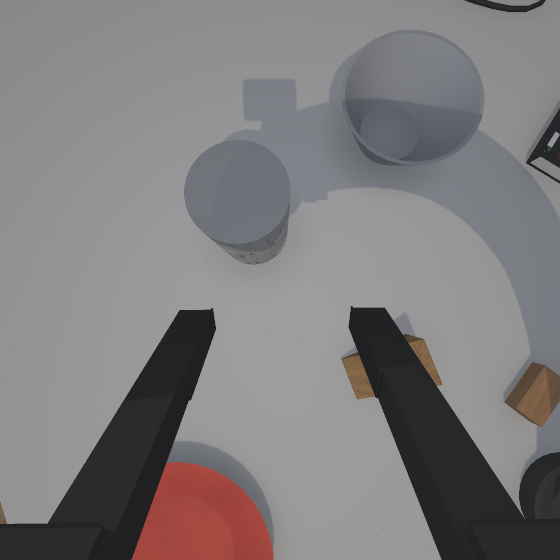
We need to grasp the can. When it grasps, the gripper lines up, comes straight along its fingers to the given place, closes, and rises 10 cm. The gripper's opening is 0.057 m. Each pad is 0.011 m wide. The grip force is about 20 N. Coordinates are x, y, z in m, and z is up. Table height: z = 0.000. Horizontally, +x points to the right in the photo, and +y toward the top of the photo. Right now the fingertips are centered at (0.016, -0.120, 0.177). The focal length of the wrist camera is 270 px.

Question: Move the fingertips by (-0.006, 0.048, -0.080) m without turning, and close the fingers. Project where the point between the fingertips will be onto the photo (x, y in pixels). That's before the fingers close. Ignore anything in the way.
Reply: (274, 243)

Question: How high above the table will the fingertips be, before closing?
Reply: 0.097 m

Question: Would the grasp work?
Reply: No

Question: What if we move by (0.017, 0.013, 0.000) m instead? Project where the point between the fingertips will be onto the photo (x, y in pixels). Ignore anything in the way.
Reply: (321, 287)

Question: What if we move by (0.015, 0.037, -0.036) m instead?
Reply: (307, 246)

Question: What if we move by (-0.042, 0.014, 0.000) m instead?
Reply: (183, 283)

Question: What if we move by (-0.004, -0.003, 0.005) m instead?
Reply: (271, 325)

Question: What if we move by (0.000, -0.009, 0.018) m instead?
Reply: (282, 345)

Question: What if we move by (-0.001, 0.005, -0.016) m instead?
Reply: (280, 304)

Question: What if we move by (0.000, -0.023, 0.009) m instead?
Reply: (282, 379)

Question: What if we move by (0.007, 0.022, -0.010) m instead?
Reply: (296, 267)
